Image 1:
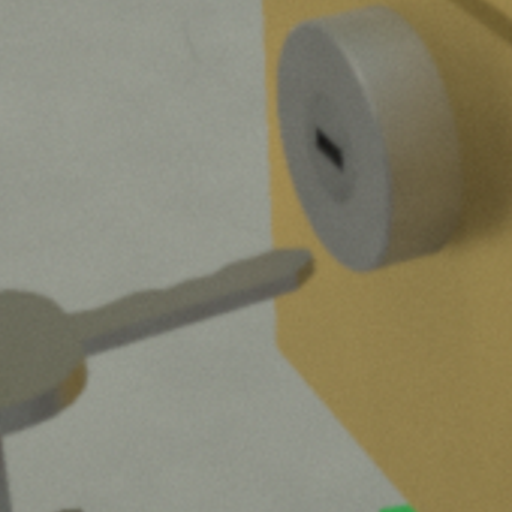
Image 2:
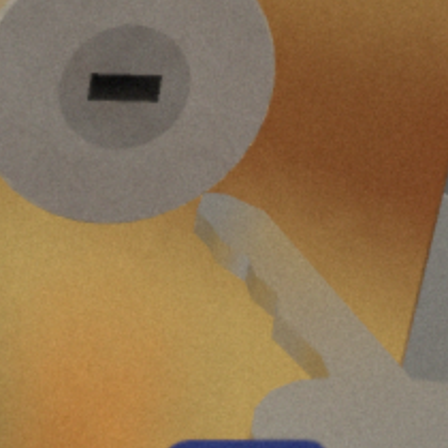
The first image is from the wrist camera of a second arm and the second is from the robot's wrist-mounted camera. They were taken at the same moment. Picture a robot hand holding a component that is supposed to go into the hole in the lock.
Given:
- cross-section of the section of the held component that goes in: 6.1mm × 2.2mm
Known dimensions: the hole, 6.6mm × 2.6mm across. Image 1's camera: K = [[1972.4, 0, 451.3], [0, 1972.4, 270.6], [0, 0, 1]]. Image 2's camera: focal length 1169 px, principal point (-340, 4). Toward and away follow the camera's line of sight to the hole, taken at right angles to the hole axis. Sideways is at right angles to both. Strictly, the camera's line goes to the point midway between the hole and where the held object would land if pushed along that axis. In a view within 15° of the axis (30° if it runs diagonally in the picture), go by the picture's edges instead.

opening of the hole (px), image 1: (329, 148)
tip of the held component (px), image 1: (311, 260)
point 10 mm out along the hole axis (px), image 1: (244, 169)
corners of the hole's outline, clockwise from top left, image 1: (315, 125), (342, 150), (343, 172), (316, 146)
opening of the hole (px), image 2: (124, 87)
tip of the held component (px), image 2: (212, 204)
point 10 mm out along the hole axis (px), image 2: (170, 128)
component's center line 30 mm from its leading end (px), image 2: (397, 433)
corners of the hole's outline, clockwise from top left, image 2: (90, 73), (162, 75), (157, 102), (87, 100)
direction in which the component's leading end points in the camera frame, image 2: [0.04, -0.34, 0.94]
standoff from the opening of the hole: 5.7 mm
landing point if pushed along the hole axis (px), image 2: (184, 177)
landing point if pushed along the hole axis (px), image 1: (359, 247)
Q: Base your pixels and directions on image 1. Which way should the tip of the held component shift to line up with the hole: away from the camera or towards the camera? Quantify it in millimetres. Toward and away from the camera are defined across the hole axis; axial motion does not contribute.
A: away, 1.2 mm
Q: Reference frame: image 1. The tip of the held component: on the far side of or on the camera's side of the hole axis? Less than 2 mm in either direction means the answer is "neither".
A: neither
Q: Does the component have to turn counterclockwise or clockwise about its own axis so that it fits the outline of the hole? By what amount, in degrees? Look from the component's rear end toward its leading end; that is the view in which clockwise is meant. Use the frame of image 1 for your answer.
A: clockwise, 1.9°
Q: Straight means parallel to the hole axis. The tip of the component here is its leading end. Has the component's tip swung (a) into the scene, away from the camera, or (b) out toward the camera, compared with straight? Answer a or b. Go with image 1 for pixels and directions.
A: b
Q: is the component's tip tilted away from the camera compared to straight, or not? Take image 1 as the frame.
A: no
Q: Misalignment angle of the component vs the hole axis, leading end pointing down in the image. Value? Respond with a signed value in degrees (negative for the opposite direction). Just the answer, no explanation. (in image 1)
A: -2.2
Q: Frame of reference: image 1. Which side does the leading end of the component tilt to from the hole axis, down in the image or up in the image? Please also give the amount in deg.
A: up, 2.2°
